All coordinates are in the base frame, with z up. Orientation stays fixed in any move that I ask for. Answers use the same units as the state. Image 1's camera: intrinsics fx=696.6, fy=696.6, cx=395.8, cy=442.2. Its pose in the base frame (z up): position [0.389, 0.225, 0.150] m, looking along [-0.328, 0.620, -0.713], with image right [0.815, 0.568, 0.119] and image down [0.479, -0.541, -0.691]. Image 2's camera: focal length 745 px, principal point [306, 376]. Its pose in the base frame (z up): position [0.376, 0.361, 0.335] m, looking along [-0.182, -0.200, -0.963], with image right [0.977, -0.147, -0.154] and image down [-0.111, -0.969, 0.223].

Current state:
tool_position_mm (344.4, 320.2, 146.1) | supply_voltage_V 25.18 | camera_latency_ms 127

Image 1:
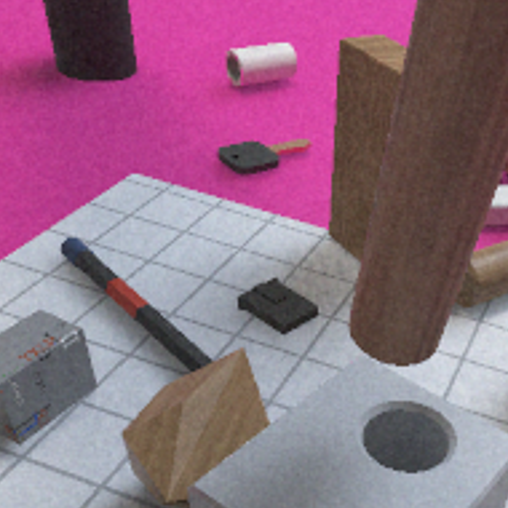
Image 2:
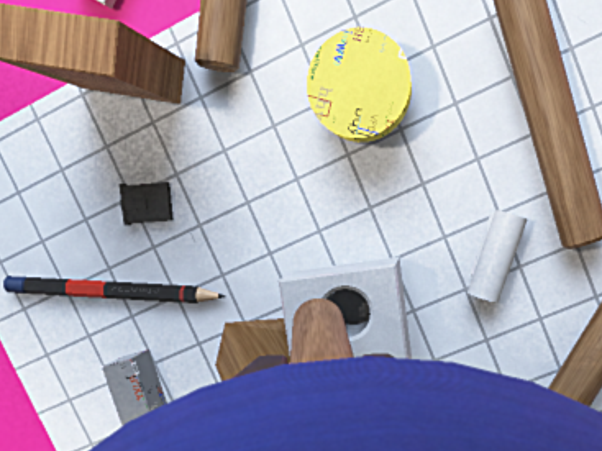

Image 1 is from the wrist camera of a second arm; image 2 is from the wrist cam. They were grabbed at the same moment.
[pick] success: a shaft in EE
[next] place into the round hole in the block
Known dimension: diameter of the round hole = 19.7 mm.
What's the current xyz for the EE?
(344.4, 320.2, 146.1)
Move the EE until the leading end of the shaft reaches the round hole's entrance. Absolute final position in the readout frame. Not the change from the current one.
(352.1, 319.2, 123.3)
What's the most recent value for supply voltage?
25.18 V
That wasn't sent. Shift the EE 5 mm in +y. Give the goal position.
(344.4, 325.2, 146.1)
